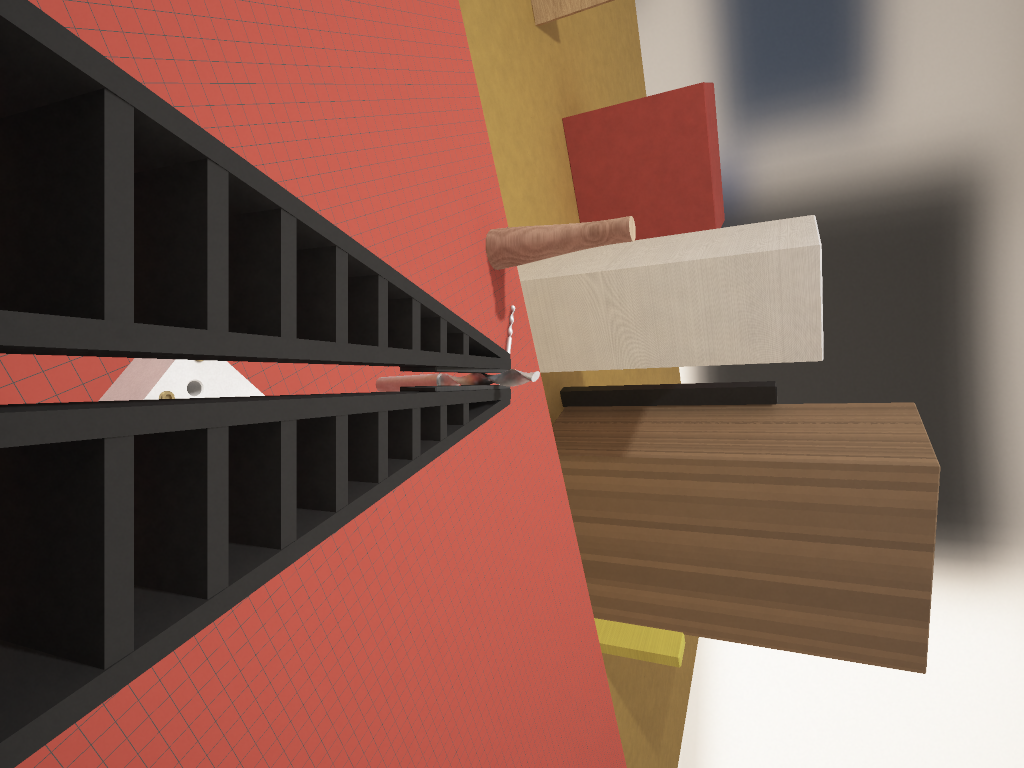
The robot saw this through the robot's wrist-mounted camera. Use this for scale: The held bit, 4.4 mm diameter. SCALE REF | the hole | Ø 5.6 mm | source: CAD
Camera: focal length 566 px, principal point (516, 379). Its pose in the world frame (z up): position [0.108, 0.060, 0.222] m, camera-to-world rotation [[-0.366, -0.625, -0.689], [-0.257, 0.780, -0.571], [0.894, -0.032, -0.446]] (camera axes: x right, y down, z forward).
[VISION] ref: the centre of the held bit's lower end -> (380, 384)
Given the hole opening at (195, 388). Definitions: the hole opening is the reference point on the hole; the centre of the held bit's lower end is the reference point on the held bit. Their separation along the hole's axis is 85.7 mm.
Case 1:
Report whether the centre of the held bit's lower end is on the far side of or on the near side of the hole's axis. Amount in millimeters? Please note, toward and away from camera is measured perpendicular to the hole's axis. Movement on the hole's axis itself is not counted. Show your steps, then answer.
Leading end at (380, 384), hole at (195, 388)
Gap along the axis ≈ 85.7 mm
Pushed straight in, it lands at (192, 391)
Its miss has a component of 2.6 px to the near side
Scale that way ≈ 2.65 px/mm
Offset = 2.6 / 2.65 = 1.0 mm
Answer: 1.0 mm to the near side
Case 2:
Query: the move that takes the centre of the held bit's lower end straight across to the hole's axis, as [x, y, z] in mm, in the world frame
[-0.1, -1.4, 0.0]
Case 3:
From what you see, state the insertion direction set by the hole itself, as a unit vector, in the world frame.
[0.00, 0.00, -1.00]
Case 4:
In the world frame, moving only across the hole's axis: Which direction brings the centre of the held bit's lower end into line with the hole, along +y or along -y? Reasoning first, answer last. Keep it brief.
Move toward the bottom of the picture ≈ -1.0 mm, along [-0.64, 0.77, 0.00]
Move to the far side ≈ 1.0 mm, along [-0.77, -0.64, 0.00]
y: -1.0 × 0.77 + 1.0 × -0.64 = -1.4 mm
Answer: -y
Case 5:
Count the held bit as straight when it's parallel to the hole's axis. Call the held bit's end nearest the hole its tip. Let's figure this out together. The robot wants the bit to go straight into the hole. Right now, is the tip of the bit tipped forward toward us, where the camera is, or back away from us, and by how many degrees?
Back away from us, 7 degrees.
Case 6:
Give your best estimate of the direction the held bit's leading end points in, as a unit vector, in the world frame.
[-0.10, -0.06, -0.99]
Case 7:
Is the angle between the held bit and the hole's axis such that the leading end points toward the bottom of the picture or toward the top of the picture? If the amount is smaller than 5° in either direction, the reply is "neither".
neither
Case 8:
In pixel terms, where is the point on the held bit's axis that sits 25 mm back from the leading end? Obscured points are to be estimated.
(446, 381)
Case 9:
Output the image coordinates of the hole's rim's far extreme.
(202, 388)
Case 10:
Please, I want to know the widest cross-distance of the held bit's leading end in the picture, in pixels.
12
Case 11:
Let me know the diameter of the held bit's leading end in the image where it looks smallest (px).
9
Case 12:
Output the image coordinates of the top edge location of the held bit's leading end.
(379, 378)
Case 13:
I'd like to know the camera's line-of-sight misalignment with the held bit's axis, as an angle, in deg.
43
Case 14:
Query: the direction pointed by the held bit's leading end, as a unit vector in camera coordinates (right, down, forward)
[-0.84, 0.04, 0.55]
